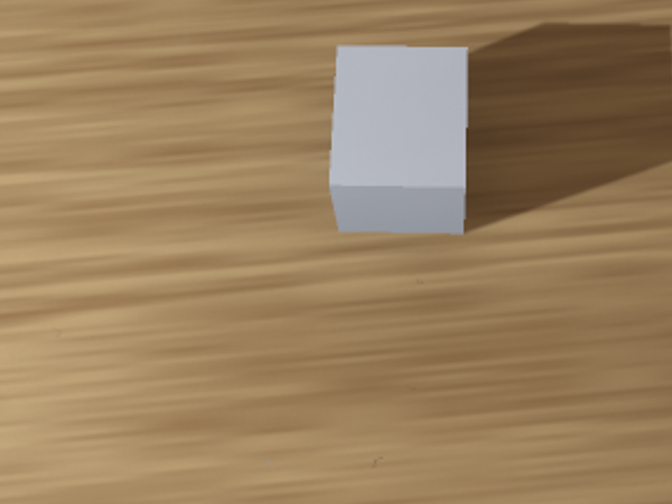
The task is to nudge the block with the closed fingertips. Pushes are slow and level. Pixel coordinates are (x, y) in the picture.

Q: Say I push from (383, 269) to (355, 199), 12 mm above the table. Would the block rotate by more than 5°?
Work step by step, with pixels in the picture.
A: In the picture, it goes mostly up.
The center of mass is at (401, 141). Projected to the push's height, it's at (402, 150).
The push's line passes left of the center of mass.
Pushing up, left of the center of mass, turns it clockwise.
Answer: Yes.
